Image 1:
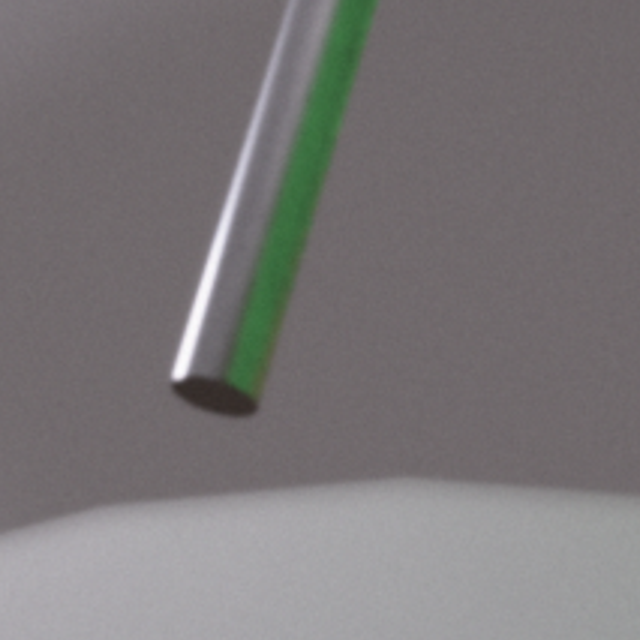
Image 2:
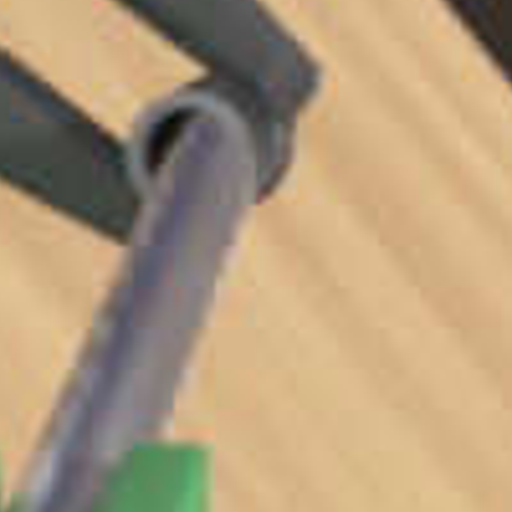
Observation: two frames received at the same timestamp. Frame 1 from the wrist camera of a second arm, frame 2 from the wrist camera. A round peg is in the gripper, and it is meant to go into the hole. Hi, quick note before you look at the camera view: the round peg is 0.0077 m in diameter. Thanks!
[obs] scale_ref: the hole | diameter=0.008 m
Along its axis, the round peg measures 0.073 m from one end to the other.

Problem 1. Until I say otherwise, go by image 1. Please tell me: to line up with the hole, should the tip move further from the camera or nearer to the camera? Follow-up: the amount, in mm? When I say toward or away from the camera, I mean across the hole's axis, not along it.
nearer, 3.1 mm

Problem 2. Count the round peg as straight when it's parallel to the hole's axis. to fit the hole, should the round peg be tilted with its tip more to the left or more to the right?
right

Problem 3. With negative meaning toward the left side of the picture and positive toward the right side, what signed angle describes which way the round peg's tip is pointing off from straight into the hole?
-16°

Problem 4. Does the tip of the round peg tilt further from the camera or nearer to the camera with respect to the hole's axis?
nearer

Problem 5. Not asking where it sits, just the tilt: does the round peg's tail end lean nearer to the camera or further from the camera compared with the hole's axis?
further
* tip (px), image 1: [214, 396]
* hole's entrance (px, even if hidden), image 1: [226, 525]
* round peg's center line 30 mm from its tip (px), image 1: [305, 95]
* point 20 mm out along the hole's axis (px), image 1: [227, 287]
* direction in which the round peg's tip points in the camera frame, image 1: [-0.28, 0.93, -0.25]
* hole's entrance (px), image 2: [187, 153]
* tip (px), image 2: [211, 171]
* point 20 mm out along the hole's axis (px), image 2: [162, 161]
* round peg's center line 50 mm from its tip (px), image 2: [106, 432]
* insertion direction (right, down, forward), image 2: [0.08, -0.05, 1.00]
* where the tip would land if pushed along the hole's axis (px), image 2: [223, 167]
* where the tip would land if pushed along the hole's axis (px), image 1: [214, 530]

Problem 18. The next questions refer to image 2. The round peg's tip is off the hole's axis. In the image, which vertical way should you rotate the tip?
Down

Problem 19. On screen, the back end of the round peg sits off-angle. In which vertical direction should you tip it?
Up
